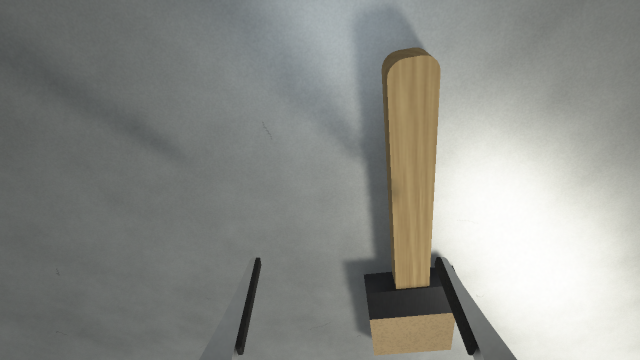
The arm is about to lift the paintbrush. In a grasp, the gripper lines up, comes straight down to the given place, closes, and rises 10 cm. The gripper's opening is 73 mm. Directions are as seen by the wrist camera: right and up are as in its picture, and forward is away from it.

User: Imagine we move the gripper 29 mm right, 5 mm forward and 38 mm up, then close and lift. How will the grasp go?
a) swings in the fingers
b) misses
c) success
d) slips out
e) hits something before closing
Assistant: c

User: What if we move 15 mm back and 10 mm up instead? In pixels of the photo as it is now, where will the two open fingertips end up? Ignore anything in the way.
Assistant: [253, 243] and [450, 243]

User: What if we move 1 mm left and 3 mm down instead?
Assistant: [257, 268] and [431, 267]

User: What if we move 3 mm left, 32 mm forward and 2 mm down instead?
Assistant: [266, 248] and [406, 247]

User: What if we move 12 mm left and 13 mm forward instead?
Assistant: [239, 253] and [397, 253]

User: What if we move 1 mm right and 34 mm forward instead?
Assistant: [274, 244] and [412, 243]
